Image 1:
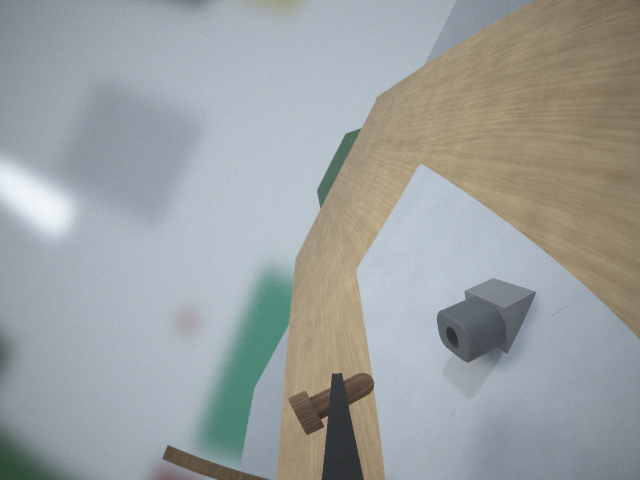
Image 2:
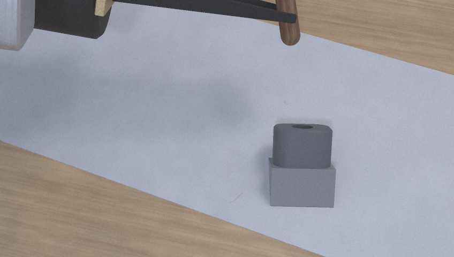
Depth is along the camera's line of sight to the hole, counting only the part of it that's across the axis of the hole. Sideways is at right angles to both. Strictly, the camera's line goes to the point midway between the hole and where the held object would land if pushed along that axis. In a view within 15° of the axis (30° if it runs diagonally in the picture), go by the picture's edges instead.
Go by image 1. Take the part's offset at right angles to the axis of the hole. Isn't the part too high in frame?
No

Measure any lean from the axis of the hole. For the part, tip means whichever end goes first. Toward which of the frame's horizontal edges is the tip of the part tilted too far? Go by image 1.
Toward the top edge

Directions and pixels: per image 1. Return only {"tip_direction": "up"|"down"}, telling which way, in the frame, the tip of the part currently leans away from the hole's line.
{"tip_direction": "up"}

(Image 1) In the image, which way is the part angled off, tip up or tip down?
Tip up

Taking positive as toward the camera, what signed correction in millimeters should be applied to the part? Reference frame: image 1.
-9.1 mm

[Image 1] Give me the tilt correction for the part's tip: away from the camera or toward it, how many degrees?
Toward the camera, 6°

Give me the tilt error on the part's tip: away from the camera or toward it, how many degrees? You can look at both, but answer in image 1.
Away from the camera, 6°

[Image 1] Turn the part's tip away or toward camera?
toward
